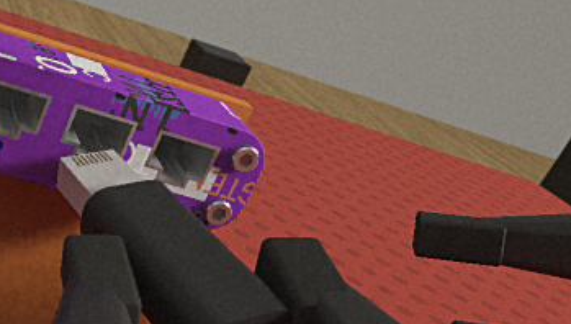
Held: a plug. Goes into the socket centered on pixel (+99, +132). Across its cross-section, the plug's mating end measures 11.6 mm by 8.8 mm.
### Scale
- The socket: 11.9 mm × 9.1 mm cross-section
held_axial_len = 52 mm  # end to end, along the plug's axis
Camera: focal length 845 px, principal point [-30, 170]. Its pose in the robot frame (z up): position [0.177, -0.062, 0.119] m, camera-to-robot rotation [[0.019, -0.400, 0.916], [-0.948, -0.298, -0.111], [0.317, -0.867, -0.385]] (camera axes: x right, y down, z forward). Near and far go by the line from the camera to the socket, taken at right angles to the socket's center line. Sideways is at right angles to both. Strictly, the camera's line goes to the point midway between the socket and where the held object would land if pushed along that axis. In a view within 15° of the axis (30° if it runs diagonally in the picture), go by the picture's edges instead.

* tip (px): [84, 167]
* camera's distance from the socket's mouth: 16.9 cm
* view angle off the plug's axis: 43°
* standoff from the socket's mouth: 5 mm
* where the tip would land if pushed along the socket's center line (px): [80, 157]
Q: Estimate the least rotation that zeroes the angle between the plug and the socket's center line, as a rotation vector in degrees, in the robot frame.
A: [0, 2, -19]
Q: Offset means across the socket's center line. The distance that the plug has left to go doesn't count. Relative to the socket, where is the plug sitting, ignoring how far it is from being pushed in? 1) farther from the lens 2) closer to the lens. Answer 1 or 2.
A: 1
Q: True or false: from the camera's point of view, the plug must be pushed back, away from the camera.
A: False
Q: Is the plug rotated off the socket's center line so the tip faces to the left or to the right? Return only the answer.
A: left
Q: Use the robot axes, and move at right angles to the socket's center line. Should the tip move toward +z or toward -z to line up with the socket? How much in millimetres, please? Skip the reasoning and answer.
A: 6 mm +z
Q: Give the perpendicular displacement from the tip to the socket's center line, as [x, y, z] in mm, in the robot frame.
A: [0.1, -1.6, 6.2]
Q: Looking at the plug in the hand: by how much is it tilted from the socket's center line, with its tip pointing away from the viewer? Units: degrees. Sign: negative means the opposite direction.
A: -15
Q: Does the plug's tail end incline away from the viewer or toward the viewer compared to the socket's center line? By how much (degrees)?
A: 15° away
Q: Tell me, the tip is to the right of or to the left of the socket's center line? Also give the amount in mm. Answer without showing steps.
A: 5 mm left
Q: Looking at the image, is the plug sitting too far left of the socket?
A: Yes
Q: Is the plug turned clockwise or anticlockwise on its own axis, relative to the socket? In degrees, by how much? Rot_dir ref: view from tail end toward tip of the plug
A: 17° anticlockwise
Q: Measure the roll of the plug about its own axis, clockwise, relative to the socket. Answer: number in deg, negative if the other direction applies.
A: -17
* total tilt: 19°
